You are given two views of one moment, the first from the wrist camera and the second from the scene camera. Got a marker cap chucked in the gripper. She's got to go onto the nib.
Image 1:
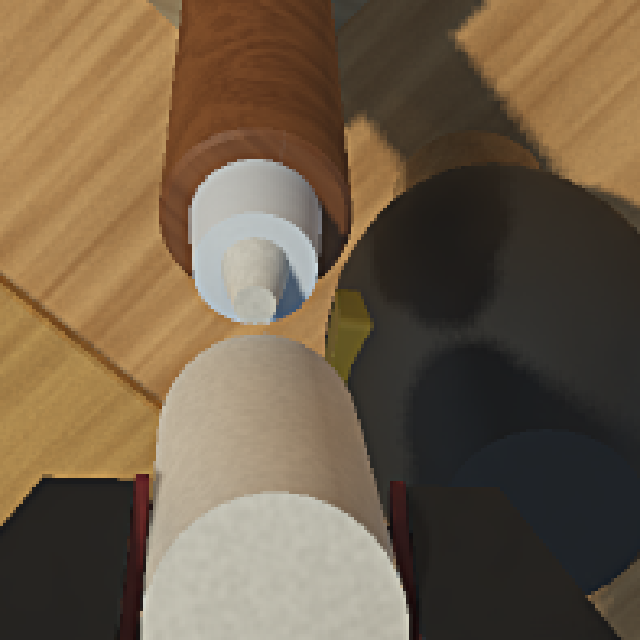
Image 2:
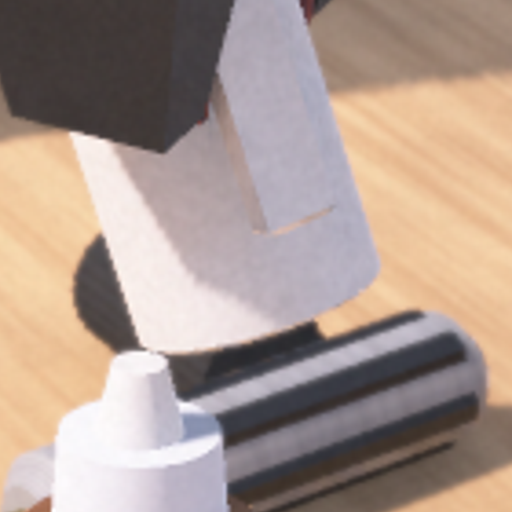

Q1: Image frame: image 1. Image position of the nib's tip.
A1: (254, 305)
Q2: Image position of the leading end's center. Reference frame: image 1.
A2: (258, 437)
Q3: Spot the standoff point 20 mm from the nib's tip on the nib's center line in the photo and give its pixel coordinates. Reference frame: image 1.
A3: (253, 474)
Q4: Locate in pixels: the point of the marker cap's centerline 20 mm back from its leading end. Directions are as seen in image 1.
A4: (267, 541)
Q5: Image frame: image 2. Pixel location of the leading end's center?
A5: (261, 306)
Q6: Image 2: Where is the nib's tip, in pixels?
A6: (139, 362)
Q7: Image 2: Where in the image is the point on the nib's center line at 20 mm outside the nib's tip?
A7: (138, 89)
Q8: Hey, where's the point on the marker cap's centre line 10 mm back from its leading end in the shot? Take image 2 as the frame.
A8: (216, 167)
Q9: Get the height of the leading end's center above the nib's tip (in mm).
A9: 5.6 mm
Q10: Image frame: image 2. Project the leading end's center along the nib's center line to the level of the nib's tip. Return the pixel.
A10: (260, 381)
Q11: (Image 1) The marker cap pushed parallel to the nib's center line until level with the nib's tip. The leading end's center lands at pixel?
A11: (258, 392)
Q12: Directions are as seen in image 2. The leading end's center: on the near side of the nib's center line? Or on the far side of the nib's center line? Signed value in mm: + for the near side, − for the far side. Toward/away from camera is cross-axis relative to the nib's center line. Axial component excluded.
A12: 2.9
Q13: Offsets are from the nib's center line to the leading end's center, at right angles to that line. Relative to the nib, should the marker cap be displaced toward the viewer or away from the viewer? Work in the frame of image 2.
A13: Away from the viewer
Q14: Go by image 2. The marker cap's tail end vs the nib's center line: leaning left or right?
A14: Left
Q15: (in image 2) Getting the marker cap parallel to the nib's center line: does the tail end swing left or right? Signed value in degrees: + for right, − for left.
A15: 18
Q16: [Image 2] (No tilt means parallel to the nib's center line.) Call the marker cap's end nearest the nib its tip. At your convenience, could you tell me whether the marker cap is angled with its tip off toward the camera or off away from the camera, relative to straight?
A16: Toward
